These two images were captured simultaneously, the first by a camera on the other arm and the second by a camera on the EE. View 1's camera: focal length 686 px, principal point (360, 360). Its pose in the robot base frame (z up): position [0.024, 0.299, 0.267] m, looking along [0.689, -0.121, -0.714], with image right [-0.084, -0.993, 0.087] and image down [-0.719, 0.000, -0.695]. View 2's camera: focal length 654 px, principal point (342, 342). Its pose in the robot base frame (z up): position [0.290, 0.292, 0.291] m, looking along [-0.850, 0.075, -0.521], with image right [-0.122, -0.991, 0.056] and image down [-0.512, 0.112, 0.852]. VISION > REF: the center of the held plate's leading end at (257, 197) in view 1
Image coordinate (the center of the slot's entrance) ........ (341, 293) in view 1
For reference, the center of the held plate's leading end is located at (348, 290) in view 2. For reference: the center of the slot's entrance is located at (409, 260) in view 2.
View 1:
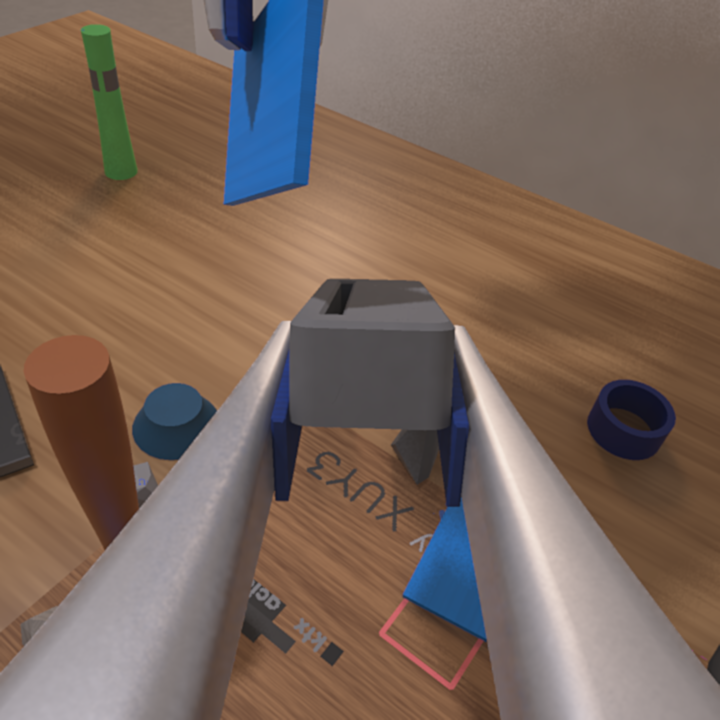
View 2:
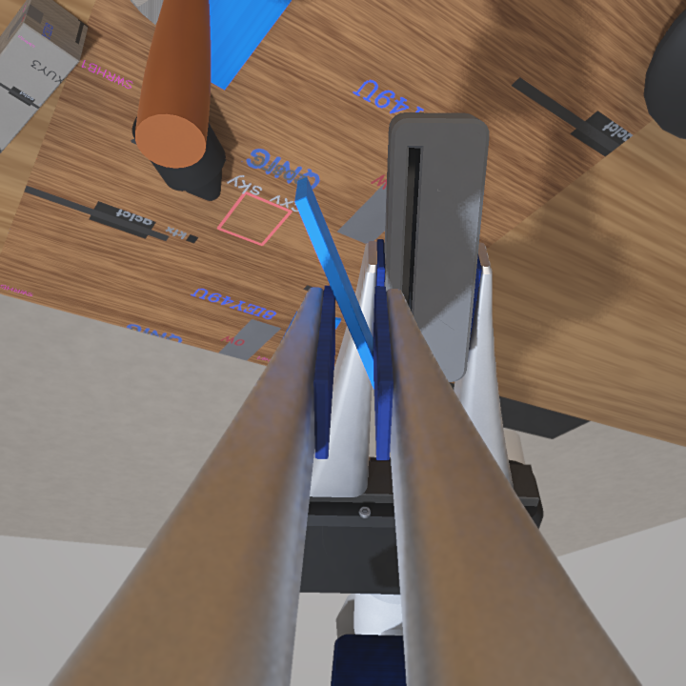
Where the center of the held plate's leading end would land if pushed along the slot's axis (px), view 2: (349, 268)

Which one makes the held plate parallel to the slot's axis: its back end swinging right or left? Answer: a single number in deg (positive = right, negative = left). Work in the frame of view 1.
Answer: -4

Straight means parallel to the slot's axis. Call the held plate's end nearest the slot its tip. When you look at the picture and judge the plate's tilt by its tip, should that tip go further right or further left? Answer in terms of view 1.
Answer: The tip should go further right.

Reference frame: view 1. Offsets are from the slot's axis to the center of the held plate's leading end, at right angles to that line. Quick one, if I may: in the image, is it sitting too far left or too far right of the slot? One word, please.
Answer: left

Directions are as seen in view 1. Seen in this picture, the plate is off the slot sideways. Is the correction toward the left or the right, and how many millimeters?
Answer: Toward the right, 17.8 mm
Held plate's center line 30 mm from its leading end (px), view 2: (355, 326)

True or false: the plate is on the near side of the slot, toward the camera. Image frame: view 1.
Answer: True

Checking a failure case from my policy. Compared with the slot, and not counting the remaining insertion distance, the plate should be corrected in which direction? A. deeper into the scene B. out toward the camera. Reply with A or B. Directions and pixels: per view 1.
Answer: A
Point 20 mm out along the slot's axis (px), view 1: (343, 198)
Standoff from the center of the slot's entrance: 19.7 mm
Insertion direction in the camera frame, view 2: [0.02, -0.41, 0.91]
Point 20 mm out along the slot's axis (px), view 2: (414, 283)

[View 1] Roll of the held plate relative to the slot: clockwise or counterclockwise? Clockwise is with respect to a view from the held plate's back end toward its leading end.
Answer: Counterclockwise

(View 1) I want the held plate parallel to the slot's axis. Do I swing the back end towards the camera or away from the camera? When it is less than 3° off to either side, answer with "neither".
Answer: Towards

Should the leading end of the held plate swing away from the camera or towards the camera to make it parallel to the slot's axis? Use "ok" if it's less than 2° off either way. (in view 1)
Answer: Away
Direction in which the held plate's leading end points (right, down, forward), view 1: [-0.10, 0.99, 0.13]

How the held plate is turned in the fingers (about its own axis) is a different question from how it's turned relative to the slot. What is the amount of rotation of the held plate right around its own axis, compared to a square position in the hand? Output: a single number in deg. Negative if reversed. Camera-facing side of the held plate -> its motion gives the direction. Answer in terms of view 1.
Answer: +22
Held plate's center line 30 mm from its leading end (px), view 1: (268, 44)
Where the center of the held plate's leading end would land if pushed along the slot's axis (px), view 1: (257, 292)
